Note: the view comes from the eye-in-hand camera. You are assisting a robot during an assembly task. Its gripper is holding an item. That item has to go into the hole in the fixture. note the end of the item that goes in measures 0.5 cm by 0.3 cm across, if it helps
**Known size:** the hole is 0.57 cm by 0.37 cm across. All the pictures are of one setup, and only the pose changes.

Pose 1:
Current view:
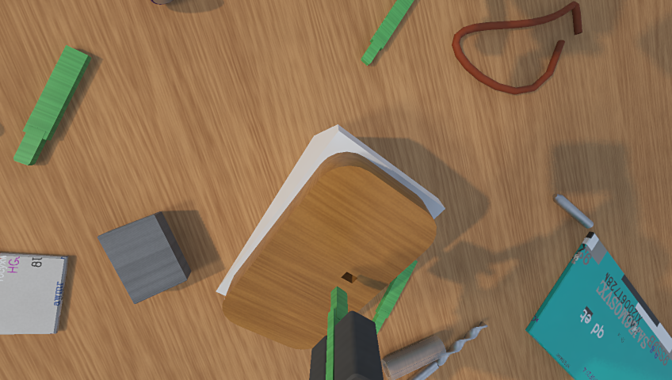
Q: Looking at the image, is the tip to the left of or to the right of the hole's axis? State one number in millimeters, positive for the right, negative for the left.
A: -4
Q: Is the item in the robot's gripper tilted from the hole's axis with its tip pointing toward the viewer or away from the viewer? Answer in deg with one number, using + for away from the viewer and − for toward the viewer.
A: 4
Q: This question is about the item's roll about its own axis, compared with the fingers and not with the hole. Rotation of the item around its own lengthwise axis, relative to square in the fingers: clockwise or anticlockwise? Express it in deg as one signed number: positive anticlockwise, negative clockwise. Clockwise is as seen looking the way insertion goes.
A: -5
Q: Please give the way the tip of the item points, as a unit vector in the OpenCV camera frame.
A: [0.00, -0.41, 0.91]
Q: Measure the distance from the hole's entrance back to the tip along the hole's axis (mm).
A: 10 mm

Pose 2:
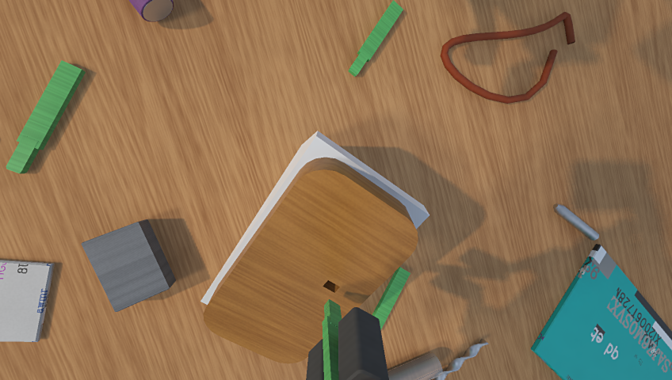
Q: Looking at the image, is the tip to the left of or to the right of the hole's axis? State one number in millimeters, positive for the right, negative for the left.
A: 0
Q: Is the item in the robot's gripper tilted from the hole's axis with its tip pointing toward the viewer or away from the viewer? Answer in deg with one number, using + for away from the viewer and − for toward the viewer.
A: 13
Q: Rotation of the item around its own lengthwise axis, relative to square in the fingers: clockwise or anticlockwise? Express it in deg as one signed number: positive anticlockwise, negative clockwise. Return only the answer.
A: 1
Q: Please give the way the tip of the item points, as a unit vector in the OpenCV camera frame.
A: [-0.07, -0.19, 0.98]
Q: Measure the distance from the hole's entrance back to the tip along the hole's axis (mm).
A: 7 mm

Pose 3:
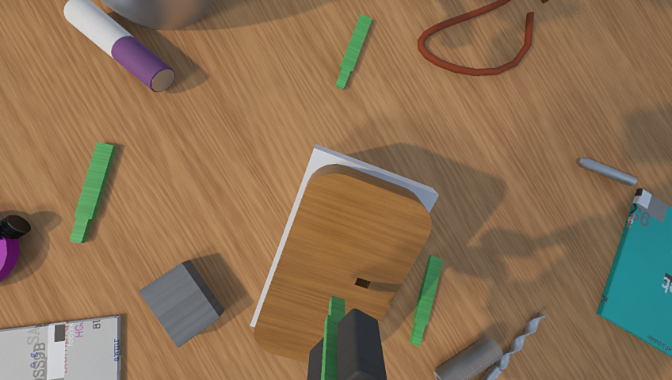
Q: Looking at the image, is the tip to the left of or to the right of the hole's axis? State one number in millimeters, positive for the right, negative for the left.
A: -10
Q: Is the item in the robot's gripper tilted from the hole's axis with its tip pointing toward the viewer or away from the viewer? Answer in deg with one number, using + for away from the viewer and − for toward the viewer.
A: 6
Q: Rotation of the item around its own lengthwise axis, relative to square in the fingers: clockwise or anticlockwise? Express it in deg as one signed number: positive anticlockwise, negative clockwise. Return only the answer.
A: 16
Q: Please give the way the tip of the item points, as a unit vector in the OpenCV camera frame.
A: [0.01, -0.25, 0.97]
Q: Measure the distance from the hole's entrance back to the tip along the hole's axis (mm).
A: 12 mm

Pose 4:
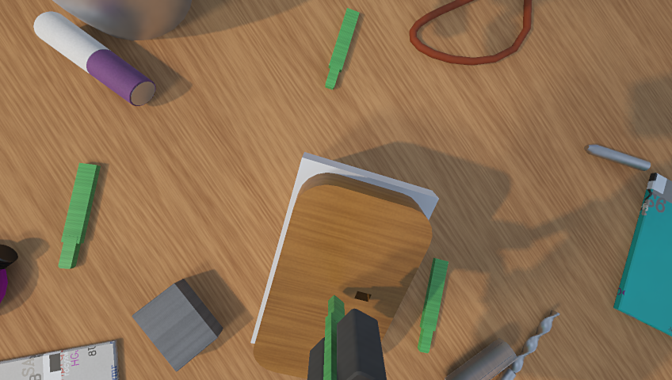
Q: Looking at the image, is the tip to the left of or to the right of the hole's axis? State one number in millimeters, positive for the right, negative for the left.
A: -10
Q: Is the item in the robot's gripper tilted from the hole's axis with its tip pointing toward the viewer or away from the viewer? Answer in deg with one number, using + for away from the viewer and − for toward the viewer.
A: 7
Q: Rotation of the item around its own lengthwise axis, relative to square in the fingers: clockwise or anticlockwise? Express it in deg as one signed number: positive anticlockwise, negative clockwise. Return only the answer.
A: -7
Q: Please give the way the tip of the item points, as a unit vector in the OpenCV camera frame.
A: [-0.01, -0.24, 0.97]
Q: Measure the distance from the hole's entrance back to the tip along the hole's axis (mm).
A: 5 mm
